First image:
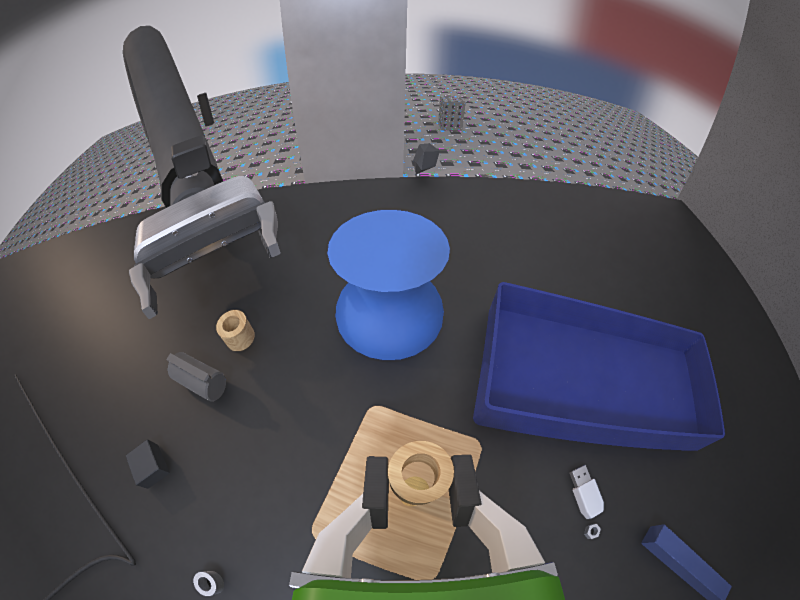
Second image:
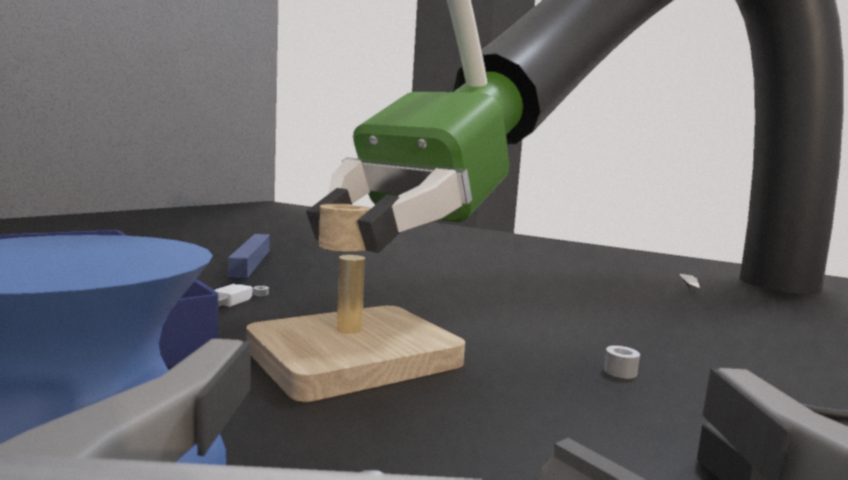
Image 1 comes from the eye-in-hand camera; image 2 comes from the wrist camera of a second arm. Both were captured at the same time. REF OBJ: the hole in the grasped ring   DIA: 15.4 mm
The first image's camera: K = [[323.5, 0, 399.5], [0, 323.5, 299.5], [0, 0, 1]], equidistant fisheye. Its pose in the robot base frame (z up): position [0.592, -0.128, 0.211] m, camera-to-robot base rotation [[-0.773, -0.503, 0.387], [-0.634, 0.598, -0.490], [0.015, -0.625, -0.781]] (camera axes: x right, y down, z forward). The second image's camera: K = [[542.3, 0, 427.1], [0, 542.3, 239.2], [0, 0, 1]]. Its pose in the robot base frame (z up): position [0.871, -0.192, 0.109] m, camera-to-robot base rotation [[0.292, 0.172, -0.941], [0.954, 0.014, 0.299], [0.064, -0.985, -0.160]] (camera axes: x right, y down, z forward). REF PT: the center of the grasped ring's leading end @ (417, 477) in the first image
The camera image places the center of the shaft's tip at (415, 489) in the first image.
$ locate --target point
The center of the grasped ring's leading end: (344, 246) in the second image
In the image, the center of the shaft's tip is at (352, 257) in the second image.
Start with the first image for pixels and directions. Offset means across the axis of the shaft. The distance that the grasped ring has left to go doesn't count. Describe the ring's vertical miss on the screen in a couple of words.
Too far up
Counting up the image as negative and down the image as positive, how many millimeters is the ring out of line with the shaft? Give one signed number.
-5.3 mm
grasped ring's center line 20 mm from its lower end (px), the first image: (421, 471)
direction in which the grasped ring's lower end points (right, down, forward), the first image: [-0.02, 0.62, 0.78]
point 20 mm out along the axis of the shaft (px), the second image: (353, 219)
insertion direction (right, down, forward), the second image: [-0.06, 0.99, 0.16]
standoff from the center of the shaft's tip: 0.0063 m
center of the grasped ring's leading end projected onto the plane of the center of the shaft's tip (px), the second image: (344, 258)
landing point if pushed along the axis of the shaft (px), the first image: (416, 479)
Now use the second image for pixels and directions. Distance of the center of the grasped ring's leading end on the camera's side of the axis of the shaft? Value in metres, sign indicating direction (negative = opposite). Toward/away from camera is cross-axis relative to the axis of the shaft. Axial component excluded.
0.0033
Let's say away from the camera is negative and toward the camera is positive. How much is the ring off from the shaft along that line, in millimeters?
+3.3 mm
